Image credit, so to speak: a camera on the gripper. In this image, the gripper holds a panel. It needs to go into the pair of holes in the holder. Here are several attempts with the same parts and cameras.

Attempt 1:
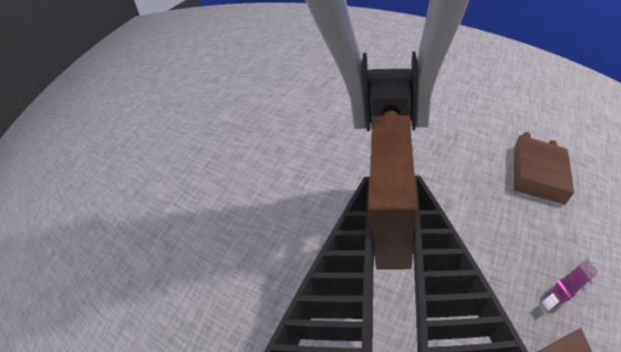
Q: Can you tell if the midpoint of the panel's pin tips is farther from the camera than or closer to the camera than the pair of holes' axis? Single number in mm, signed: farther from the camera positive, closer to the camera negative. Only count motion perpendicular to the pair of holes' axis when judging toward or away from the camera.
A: 0.0
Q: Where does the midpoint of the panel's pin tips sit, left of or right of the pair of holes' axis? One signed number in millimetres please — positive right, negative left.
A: 0.0
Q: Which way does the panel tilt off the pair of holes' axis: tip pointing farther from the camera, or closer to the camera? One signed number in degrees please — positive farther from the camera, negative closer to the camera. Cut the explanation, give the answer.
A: 0
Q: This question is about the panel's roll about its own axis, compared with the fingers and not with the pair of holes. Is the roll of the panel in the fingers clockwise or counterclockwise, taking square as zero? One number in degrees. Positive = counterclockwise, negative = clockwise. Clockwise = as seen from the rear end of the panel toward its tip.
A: 0
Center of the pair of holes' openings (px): [391, 133]
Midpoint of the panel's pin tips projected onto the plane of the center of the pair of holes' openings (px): [391, 133]
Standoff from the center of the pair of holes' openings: 2.1 mm

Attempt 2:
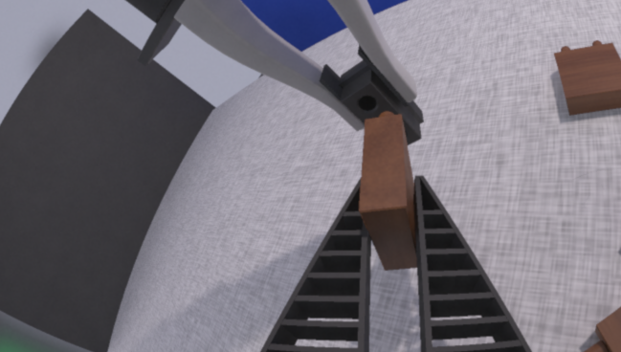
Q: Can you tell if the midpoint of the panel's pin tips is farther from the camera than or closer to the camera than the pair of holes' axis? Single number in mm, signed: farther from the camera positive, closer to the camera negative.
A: 4.6
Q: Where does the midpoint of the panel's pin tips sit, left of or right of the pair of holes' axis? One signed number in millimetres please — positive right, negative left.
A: 3.5
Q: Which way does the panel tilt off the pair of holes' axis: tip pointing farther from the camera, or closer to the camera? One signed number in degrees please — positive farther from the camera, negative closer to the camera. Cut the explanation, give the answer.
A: 0
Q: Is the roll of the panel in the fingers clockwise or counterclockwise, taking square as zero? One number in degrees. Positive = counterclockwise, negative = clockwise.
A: 9
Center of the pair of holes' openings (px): [383, 120]
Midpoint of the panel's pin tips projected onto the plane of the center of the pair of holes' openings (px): [391, 129]
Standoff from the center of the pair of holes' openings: 5.4 mm

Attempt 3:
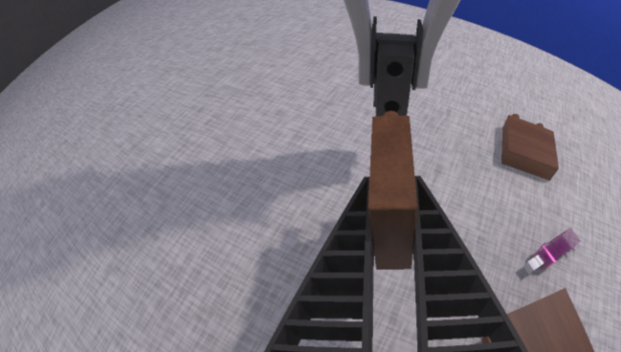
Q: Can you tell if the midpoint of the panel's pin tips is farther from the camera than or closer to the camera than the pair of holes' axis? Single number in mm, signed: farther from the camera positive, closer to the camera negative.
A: 7.8
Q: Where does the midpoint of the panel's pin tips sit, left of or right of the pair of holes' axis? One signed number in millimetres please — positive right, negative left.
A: -1.1
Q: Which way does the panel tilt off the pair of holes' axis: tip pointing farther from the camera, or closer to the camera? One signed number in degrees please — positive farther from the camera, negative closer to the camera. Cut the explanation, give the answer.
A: 0
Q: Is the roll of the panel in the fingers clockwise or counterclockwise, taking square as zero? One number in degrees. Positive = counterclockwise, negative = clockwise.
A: 0
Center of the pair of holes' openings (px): [393, 89]
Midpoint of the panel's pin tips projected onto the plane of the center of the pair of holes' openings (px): [391, 103]
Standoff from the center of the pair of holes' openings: 25.3 mm

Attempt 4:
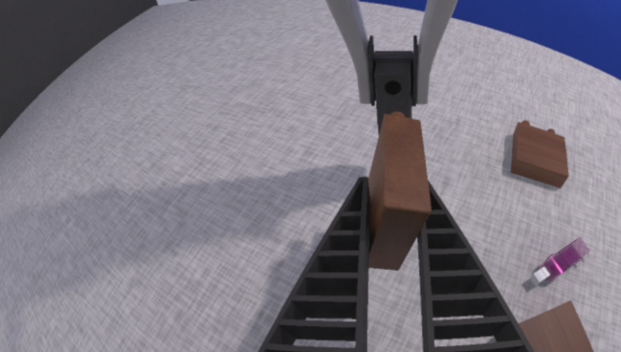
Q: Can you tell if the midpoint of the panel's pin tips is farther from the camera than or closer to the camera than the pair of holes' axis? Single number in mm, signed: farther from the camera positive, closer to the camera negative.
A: -0.1
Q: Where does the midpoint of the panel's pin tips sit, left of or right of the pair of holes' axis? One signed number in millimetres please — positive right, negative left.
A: -0.3
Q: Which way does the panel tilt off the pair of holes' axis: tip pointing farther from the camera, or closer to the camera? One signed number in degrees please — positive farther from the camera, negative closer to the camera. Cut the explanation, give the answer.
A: 0
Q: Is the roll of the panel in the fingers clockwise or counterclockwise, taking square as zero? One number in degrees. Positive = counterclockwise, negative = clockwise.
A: -13
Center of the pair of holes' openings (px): [393, 107]
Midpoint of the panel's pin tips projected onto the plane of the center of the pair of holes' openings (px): [392, 107]
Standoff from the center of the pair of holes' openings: 21.7 mm

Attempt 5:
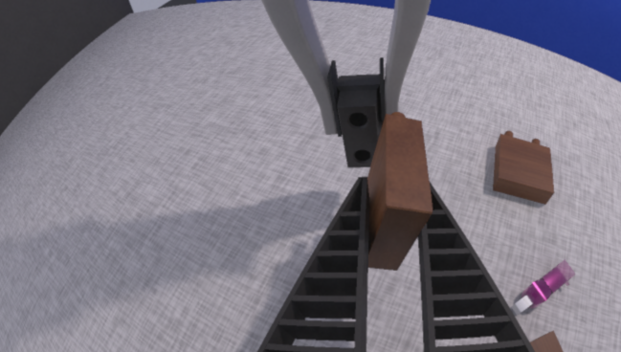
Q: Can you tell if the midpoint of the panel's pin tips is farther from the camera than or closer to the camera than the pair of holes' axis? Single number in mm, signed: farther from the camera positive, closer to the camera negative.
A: -4.0
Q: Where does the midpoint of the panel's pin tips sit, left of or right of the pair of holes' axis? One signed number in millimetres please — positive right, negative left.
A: 13.0
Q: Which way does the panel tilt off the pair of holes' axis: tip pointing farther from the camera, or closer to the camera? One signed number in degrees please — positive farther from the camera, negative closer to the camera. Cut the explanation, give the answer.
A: 2
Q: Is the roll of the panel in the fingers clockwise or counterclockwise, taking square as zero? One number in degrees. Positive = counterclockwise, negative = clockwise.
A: -15
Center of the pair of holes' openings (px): [360, 139]
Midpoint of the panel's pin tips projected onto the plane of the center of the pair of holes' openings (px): [390, 133]
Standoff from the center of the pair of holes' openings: 2.2 mm

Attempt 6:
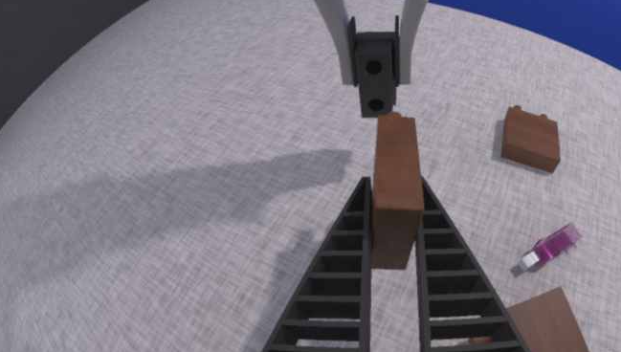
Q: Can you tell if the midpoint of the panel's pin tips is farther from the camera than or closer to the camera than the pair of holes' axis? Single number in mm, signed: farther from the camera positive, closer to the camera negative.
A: 7.1
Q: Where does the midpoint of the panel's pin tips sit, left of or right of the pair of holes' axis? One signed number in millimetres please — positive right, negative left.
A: 9.1
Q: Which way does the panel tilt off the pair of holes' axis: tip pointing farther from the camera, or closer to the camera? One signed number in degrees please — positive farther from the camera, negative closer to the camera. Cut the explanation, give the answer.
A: 1
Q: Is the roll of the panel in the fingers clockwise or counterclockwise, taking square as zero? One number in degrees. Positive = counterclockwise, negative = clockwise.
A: -6
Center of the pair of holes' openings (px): [375, 88]
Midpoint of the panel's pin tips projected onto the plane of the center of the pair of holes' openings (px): [393, 101]
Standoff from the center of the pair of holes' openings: 26.1 mm

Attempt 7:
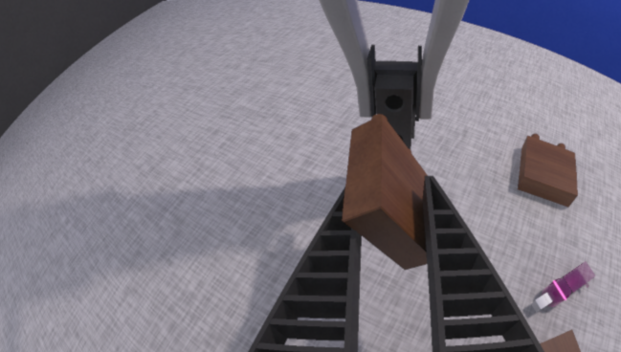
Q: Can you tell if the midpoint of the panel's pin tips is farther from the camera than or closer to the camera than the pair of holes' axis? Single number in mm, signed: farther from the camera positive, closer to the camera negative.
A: 0.1
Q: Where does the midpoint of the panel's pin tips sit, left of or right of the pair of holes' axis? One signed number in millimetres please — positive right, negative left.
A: -0.2
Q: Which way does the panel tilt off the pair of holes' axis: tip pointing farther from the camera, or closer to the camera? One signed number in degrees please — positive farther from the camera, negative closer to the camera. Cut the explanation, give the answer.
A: 1
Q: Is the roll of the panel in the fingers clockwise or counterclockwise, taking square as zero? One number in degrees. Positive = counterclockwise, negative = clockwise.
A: 29
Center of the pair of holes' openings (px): [394, 123]
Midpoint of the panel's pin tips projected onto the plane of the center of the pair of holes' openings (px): [393, 123]
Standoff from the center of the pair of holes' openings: 9.6 mm

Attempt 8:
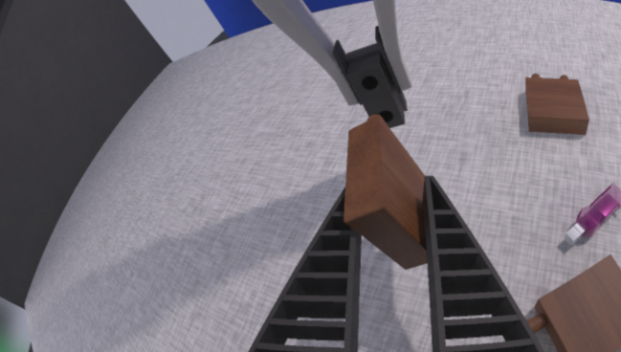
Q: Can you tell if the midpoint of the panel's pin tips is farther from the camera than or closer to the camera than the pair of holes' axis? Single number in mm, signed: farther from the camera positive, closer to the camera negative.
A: 1.1
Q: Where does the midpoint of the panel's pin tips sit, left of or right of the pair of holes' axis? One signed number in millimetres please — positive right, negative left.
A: 4.5
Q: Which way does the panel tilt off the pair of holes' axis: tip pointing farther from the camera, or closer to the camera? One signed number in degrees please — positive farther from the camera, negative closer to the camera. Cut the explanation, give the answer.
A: 2
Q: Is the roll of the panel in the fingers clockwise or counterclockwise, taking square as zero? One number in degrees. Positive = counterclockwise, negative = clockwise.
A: 29
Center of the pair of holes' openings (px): [378, 101]
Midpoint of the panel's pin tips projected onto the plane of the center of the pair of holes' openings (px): [387, 103]
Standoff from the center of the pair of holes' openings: 24.9 mm
